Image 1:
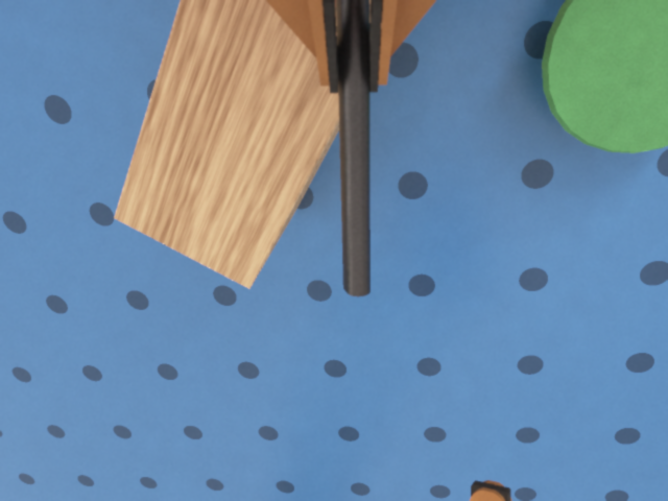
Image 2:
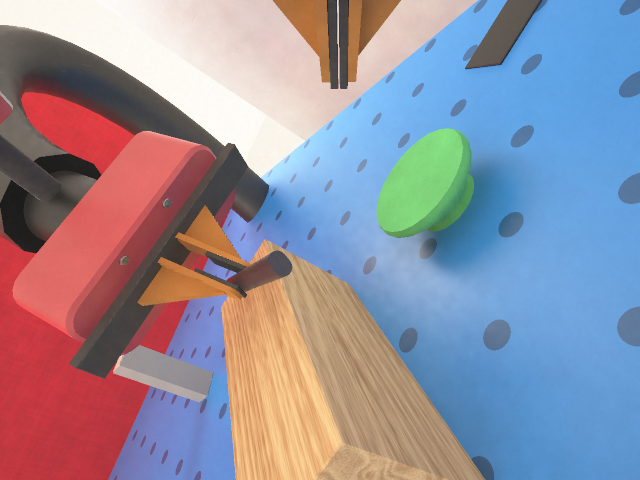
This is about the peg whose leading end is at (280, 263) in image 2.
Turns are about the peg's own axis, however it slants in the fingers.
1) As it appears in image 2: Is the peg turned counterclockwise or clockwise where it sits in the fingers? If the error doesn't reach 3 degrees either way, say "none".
clockwise
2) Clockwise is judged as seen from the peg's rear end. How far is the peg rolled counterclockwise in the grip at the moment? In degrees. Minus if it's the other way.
19
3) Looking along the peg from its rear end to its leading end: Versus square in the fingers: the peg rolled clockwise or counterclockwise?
counterclockwise
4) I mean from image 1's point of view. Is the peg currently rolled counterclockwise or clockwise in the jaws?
counterclockwise
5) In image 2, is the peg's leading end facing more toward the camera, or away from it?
toward
